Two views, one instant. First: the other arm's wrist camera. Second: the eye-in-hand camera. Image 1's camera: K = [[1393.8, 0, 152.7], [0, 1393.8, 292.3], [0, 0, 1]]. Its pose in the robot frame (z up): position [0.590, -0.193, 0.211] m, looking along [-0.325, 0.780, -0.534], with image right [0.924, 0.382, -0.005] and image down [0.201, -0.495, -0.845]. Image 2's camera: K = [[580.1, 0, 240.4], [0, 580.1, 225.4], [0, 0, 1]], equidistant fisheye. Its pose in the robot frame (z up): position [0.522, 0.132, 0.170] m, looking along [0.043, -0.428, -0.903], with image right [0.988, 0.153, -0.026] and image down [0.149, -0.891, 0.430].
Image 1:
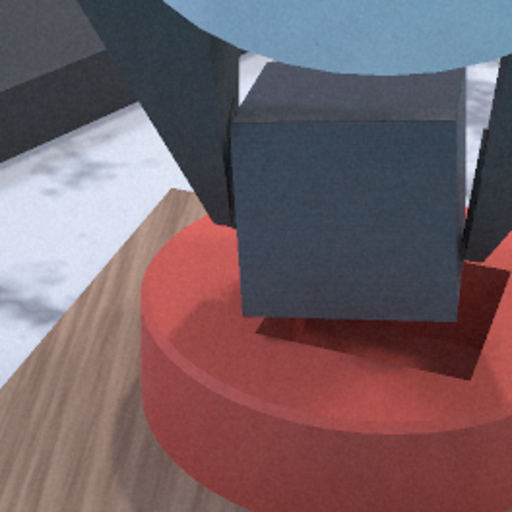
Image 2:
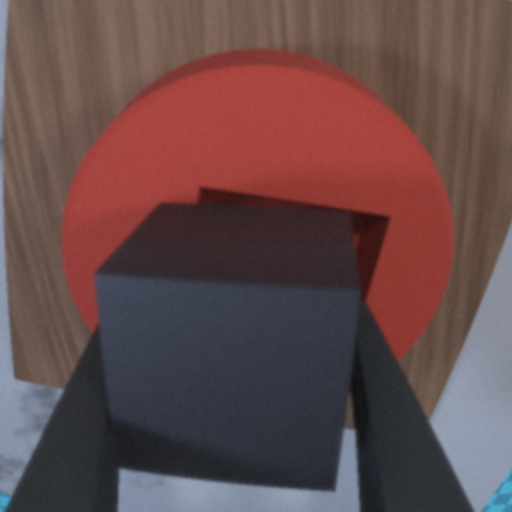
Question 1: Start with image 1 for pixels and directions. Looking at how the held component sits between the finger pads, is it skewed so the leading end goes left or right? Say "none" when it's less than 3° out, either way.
right

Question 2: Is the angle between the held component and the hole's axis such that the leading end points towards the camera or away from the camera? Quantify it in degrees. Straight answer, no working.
towards, 7°

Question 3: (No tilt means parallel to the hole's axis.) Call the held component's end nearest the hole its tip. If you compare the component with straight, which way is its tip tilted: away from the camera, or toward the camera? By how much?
Toward the camera, 7 degrees

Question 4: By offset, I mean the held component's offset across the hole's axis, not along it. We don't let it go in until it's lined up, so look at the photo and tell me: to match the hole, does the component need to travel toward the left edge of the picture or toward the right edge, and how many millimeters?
Toward the right edge, 6.5 mm

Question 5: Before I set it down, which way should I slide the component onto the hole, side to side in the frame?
Right

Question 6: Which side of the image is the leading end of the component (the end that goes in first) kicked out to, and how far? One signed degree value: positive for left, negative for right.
-6°

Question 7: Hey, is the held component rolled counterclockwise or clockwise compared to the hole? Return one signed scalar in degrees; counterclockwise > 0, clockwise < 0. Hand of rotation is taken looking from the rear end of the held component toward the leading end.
9

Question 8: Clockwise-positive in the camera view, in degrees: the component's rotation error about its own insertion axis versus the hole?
-9°
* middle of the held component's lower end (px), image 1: (359, 276)
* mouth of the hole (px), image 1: (387, 301)
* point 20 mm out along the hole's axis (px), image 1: (395, 220)
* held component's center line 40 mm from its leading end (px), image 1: (353, 96)
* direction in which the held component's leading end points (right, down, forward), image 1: [0.09, 0.91, 0.41]
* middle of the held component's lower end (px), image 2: (252, 293)
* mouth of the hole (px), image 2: (279, 284)
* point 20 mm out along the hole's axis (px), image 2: (282, 332)
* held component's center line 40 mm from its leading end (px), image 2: (224, 389)
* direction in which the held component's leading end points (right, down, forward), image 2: [0.14, -0.32, 0.94]
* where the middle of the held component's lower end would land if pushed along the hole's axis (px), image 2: (252, 282)
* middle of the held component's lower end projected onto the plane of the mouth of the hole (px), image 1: (357, 295)

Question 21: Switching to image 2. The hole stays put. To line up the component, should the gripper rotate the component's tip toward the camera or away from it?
Rotate the tip 7° toward the camera.
